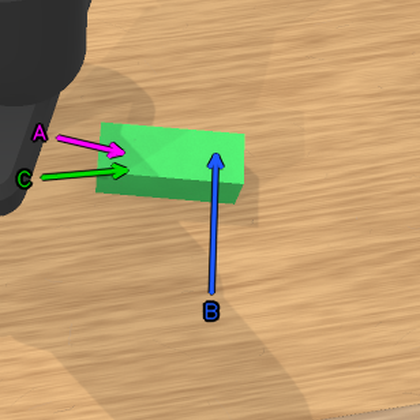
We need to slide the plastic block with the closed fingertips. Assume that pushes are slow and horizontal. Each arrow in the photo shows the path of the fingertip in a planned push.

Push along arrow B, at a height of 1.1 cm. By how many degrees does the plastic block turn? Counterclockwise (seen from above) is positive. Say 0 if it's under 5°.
39
